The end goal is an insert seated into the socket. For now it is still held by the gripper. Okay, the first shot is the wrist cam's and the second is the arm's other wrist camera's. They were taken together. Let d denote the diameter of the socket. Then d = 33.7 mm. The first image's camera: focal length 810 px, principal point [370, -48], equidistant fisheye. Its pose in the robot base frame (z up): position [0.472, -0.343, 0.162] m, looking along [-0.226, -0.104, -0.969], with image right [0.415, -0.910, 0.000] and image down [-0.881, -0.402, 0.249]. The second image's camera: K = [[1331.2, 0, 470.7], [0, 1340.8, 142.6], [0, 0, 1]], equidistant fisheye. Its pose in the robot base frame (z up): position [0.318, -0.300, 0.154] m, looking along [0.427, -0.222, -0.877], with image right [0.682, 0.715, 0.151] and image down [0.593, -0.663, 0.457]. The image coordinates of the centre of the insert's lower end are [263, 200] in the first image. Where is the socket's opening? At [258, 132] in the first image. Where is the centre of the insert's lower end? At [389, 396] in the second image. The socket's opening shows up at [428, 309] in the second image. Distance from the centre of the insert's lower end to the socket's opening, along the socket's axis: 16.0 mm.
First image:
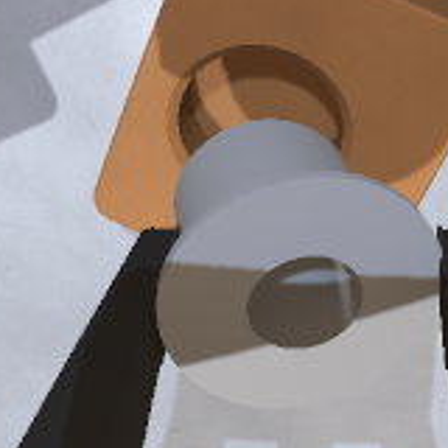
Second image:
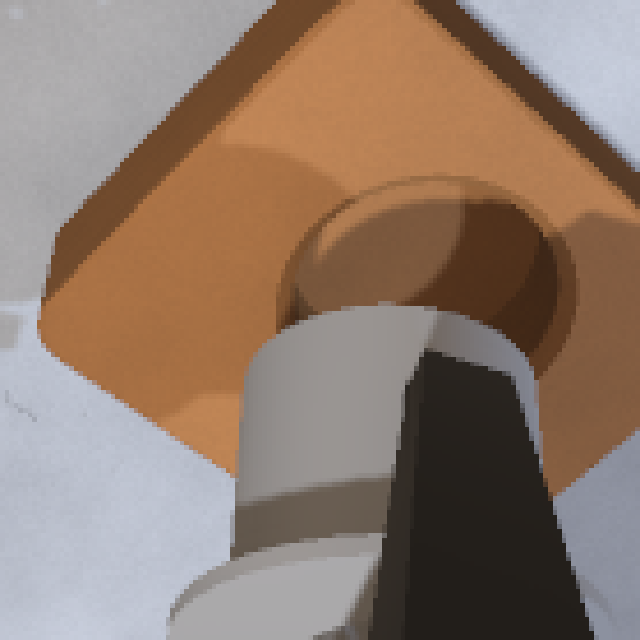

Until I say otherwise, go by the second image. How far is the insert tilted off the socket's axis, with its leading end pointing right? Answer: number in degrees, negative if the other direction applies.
+8.1

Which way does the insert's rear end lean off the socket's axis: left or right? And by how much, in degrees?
Left, 8.1°

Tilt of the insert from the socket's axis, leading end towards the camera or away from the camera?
Towards

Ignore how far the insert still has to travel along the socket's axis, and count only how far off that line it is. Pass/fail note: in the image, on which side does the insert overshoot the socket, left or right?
Left

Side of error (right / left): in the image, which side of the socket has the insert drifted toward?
Left
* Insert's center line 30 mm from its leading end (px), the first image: [302, 296]
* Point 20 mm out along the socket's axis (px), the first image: [244, 183]
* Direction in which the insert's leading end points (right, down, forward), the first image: [-0.31, -0.23, 0.92]
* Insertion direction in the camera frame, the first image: [0.00, -0.25, 0.97]
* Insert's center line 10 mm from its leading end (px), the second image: [390, 472]
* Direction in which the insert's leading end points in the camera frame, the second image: [-0.04, -0.70, 0.71]
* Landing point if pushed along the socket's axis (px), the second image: [376, 315]
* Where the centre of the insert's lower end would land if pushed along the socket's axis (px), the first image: [273, 158]

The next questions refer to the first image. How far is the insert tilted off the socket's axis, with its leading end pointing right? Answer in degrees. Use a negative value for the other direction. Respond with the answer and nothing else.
-17.1

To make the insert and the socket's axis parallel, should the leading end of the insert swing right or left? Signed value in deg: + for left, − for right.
-17.1

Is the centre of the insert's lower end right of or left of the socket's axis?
Right

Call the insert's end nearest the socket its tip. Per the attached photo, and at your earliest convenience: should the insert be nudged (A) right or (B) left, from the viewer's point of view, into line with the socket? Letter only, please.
B
